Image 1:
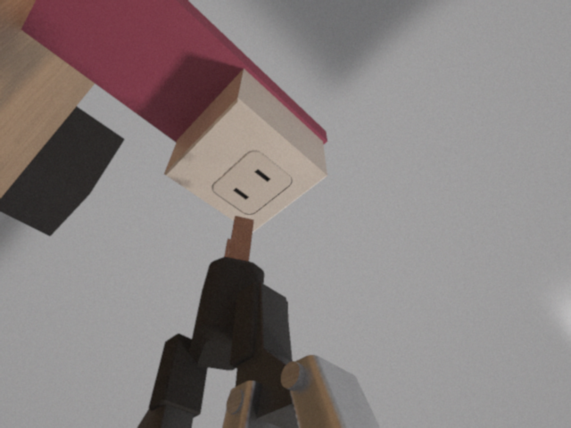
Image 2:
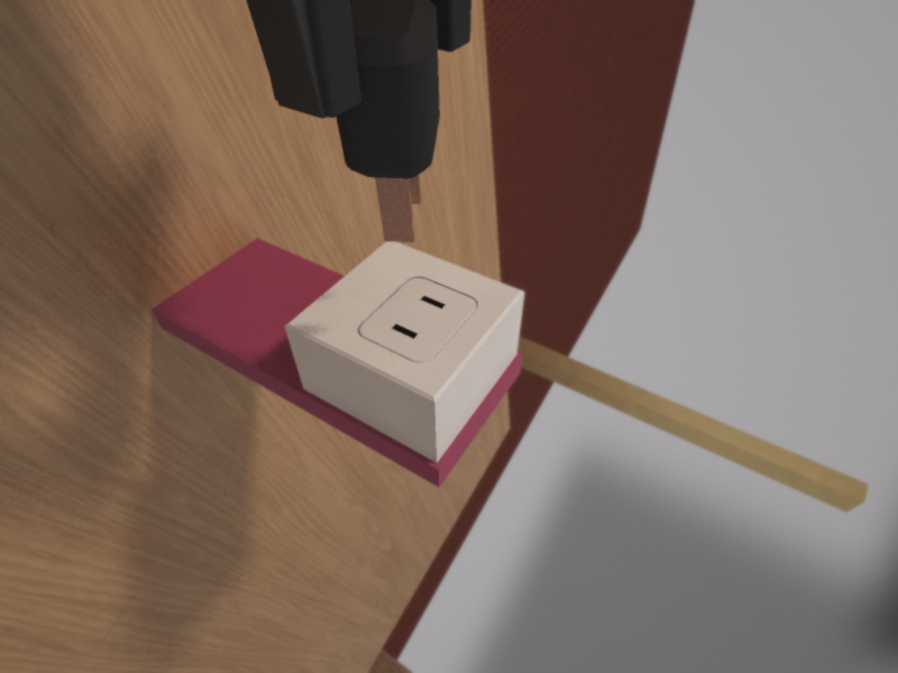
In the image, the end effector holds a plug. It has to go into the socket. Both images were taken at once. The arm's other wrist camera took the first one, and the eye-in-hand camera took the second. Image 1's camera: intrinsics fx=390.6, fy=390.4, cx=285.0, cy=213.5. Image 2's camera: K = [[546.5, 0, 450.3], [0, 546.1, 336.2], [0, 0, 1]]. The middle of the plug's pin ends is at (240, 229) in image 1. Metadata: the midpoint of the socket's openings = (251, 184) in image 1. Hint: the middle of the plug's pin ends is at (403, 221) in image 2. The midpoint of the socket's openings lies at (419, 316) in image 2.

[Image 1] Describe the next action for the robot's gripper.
Tilt the plug's back end 6.8° to the near side, pivoting on its tip. Twist it 27.6° clockwise, as seen from its back end. Move the plug 2.3 mm right and 1.7 mm to the far side. Then slide it straight in.

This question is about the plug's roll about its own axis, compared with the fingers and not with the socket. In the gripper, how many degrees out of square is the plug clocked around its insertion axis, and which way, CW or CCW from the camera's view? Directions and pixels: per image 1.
27.8° CCW

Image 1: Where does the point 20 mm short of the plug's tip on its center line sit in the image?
(232, 281)

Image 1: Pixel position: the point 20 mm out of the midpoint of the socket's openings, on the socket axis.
(248, 219)

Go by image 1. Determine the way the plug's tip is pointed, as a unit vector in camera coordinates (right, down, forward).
[0.04, -0.75, 0.66]

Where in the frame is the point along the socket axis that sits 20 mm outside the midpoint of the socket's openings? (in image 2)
(415, 252)

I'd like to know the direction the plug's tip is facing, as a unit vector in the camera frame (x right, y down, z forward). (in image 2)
[0.01, 0.61, 0.79]

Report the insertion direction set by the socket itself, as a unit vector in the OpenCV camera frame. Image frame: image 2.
[0.00, 0.70, 0.71]

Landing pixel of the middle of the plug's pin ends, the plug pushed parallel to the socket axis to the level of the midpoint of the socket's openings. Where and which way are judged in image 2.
(410, 312)

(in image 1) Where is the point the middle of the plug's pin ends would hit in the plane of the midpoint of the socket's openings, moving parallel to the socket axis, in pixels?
(246, 180)
